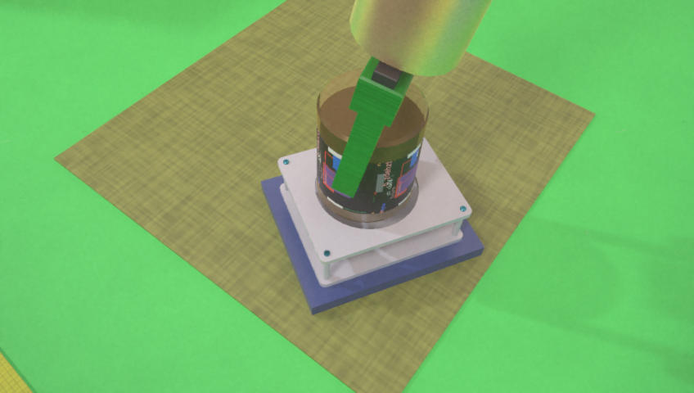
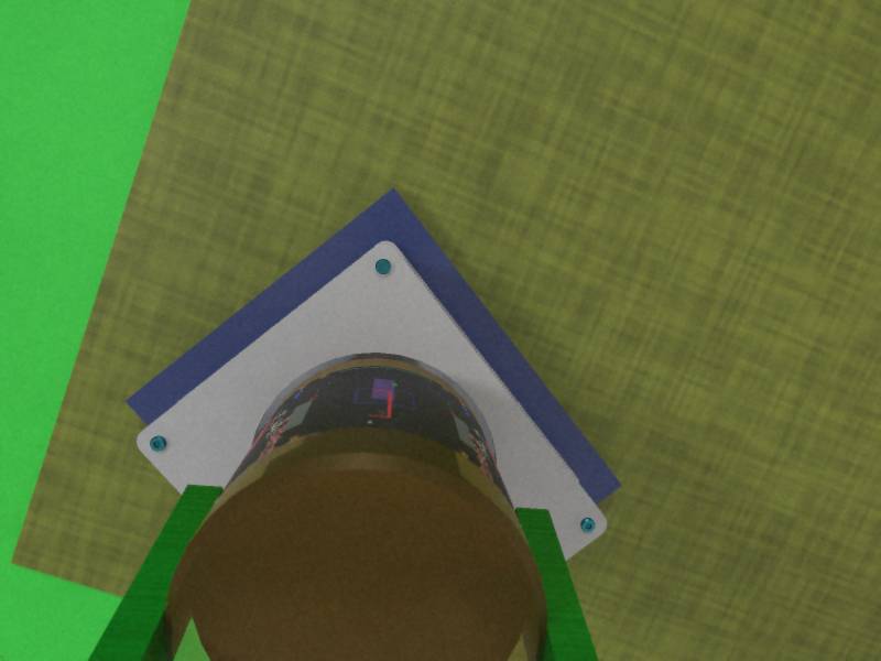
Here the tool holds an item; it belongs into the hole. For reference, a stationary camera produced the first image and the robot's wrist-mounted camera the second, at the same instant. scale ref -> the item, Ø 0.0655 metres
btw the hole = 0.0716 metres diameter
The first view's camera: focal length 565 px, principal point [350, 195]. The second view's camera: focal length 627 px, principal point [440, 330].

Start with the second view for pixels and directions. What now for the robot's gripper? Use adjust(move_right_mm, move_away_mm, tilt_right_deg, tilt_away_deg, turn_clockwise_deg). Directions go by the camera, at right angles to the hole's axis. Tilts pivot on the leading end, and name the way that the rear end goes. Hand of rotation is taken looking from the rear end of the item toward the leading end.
adjust(0.0, 1.9, 0, 0, 0)
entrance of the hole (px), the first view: [367, 185]
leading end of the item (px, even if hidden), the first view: [364, 184]
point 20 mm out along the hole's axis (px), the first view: [369, 167]
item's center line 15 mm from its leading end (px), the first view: [365, 170]
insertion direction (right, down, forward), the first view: [-0.05, 0.60, 0.80]
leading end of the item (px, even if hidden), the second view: [375, 467]
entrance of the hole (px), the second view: [374, 473]
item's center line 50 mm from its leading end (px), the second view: [366, 558]
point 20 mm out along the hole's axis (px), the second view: [371, 504]
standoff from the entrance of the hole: 0 mm
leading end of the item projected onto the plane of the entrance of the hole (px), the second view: [375, 467]
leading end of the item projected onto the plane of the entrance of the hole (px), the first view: [364, 185]
